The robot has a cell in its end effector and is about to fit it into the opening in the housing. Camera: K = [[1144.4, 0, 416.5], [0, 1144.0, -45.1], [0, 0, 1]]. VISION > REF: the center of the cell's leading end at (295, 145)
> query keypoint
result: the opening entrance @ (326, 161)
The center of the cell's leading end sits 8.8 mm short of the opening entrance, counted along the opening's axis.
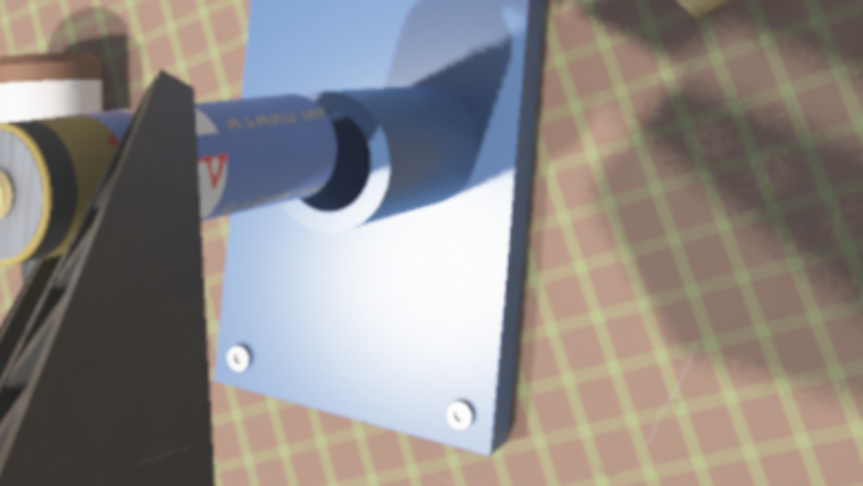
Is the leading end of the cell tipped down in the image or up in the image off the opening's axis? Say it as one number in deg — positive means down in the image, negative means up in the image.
-0.9
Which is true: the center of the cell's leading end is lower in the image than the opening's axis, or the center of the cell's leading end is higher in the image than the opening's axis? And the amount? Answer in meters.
0.003 m higher
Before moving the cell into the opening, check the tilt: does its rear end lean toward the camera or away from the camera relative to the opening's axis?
away
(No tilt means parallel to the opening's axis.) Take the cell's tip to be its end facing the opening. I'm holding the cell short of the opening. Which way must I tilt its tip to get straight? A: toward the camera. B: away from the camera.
B
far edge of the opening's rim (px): (284, 167)
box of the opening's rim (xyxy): [283, 110, 371, 212]
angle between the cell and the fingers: 40.9 deg
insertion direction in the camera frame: [0.43, 0.08, 0.90]
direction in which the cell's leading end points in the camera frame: [0.50, 0.05, 0.86]
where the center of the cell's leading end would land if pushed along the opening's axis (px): (327, 141)
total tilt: 4.9 deg
